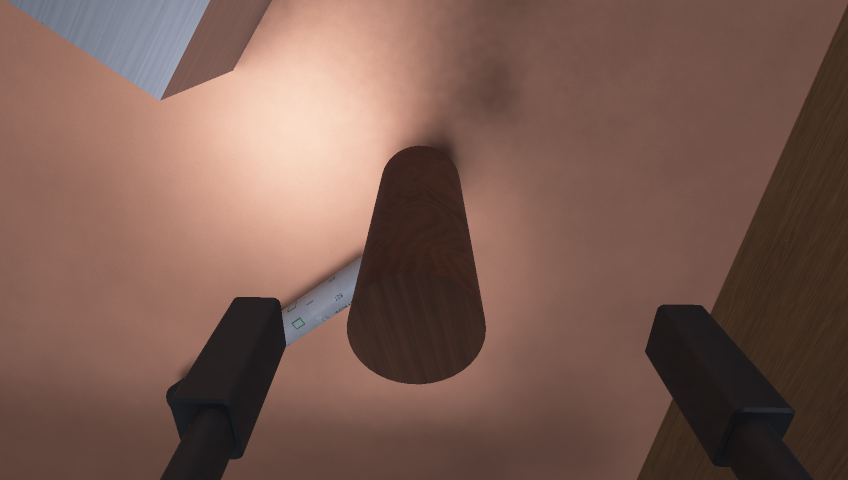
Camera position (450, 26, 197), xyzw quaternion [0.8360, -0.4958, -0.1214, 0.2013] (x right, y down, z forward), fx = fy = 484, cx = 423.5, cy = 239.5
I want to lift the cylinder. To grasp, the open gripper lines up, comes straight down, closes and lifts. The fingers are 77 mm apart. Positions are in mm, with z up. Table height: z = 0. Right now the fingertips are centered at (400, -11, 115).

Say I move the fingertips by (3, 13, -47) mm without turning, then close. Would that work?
No
